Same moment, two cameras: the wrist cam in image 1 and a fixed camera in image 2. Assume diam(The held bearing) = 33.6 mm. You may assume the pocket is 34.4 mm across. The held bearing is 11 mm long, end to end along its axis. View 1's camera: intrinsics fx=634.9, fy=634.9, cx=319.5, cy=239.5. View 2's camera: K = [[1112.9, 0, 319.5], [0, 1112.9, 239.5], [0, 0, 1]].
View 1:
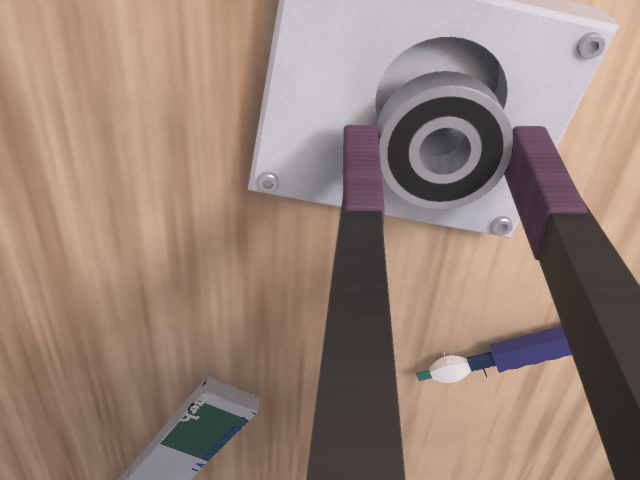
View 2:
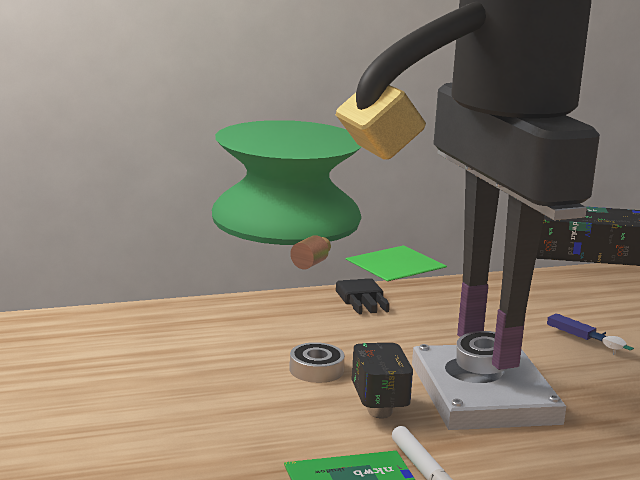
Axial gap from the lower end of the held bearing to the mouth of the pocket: 5.8 mm
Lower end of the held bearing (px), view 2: (484, 360)
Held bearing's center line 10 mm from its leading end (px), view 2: (484, 345)

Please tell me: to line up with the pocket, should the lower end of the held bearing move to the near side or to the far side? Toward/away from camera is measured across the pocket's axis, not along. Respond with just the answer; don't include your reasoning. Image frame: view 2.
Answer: Near side

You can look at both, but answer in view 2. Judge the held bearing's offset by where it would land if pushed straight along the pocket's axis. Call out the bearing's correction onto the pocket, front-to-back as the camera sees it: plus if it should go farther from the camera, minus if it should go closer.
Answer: -3.3 mm
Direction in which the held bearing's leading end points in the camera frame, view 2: [0.05, 0.92, 0.39]
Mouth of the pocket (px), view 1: (440, 100)
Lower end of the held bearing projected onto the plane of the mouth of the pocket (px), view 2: (483, 368)
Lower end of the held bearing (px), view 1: (439, 133)

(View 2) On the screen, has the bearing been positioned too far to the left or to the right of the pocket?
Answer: It has been positioned too far to the right.
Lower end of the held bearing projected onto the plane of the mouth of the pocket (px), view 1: (436, 123)
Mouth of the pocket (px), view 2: (473, 369)
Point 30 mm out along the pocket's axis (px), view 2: (478, 324)

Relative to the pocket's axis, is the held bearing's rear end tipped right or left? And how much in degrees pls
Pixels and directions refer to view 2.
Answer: Left, 5.1°

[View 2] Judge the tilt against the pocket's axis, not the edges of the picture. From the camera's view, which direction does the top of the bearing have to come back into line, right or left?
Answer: Right
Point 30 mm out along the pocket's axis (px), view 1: (456, 161)

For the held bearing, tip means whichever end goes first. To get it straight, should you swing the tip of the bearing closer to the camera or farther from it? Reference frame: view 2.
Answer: closer

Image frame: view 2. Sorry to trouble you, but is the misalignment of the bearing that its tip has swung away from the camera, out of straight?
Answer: Yes
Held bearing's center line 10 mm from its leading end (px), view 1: (444, 149)

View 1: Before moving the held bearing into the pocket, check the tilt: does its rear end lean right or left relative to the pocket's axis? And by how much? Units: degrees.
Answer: Right, 1.6°
